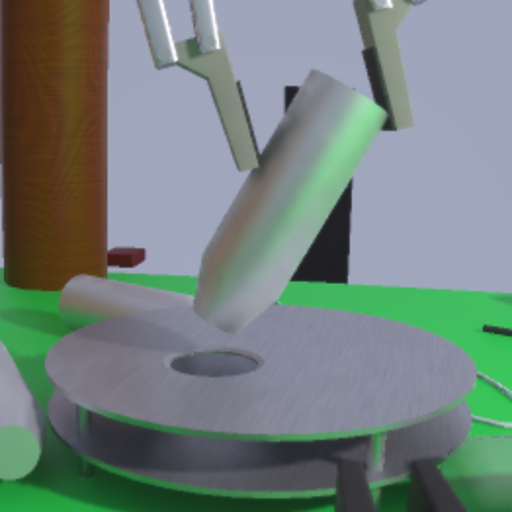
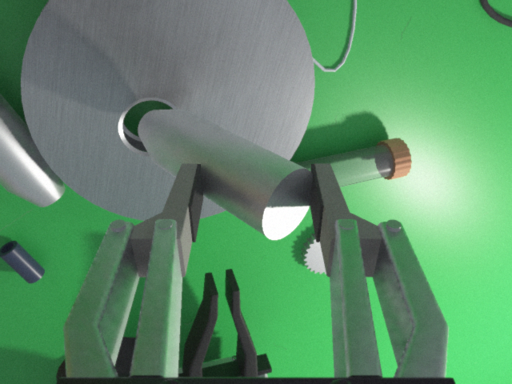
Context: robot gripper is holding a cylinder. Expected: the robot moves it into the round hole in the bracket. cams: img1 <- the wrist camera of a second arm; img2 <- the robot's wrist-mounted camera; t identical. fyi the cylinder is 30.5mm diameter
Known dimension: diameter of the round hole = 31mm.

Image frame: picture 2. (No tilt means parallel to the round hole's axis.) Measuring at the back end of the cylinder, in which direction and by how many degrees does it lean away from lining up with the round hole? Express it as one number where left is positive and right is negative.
-28.8°

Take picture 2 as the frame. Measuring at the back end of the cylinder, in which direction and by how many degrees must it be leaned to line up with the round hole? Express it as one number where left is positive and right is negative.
+28.8°

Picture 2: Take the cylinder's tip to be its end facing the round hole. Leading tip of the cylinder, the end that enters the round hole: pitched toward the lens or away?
Toward the lens

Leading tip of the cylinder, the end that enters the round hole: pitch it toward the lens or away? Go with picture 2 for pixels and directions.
Away

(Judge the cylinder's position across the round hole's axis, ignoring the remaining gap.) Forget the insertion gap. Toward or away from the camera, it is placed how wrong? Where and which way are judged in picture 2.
Too much toward the camera

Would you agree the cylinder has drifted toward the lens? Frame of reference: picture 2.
Yes
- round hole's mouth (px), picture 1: (214, 360)
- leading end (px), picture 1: (214, 319)
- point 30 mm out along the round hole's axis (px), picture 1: (215, 275)
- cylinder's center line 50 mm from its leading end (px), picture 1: (287, 196)
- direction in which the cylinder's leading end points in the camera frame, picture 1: [-0.51, 0.84, 0.18]
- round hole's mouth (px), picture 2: (152, 128)
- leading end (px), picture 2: (153, 127)
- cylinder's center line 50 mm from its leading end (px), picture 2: (218, 164)
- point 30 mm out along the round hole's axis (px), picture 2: (158, 154)
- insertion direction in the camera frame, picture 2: [-0.29, -0.55, 0.79]
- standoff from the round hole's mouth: 12.9 mm
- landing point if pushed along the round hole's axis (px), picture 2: (151, 116)
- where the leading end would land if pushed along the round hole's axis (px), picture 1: (214, 355)
